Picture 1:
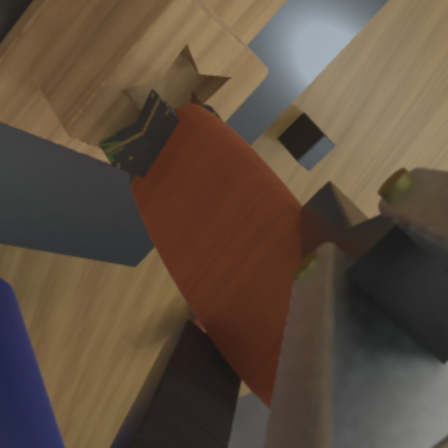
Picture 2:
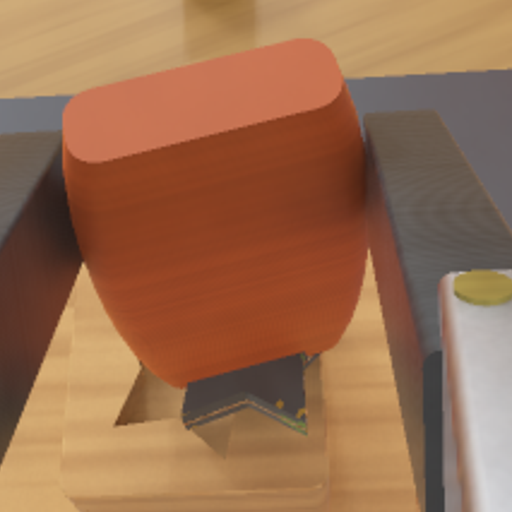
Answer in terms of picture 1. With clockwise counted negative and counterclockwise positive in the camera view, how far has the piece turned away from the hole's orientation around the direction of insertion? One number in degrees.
+13°
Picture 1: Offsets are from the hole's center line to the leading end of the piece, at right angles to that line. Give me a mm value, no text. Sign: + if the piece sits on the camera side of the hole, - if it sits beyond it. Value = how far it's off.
-3.4
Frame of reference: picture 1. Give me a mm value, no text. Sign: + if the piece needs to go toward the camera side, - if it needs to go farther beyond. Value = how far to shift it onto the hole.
3.4
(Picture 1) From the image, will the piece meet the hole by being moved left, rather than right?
No
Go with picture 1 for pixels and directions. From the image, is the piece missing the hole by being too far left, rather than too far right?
Yes
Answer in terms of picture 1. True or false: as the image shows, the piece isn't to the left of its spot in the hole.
False
